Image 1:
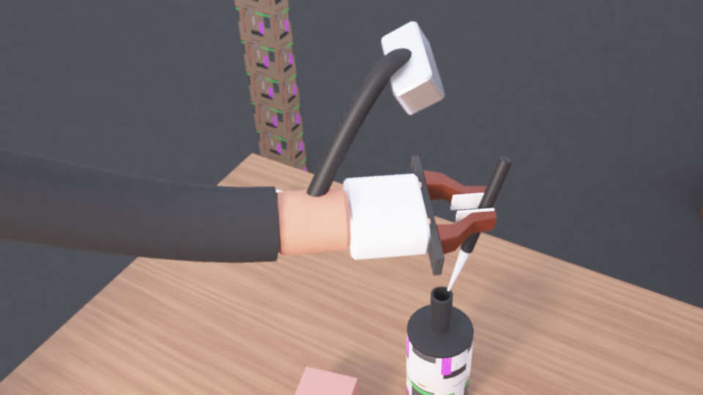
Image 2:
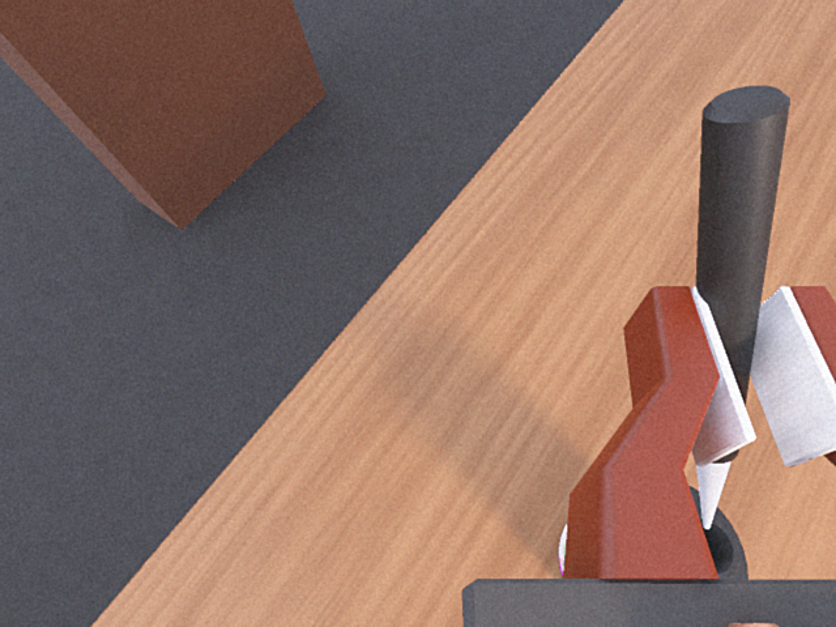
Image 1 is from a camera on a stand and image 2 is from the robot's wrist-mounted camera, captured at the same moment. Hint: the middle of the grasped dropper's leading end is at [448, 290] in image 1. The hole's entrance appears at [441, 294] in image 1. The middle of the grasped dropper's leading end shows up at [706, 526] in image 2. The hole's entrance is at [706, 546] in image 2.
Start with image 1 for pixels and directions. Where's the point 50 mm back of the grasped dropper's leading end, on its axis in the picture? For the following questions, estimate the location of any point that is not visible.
[471, 237]
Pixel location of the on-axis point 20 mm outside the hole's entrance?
[442, 276]
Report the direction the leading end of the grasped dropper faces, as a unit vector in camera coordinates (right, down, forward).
[-0.28, 0.85, 0.45]
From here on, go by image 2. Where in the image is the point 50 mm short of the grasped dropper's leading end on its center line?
[716, 414]
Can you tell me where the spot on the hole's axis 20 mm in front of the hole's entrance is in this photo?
[736, 542]
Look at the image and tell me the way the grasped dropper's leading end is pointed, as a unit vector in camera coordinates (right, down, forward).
[0.31, 0.73, 0.61]
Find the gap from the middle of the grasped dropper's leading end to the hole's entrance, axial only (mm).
3.8 mm
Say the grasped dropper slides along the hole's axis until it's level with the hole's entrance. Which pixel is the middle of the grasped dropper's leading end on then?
[701, 527]
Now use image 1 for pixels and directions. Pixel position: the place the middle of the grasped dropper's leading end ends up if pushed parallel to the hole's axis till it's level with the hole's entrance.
[448, 293]
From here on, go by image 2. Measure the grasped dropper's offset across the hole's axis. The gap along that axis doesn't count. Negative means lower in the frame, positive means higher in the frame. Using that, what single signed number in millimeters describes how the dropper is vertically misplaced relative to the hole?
+4.8 mm
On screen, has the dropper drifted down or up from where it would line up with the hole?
Up
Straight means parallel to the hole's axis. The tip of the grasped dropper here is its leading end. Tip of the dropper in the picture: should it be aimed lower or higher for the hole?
higher
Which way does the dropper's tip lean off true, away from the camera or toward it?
Away
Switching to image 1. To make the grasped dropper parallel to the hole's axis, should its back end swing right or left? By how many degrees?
left, 17°
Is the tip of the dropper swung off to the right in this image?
No.
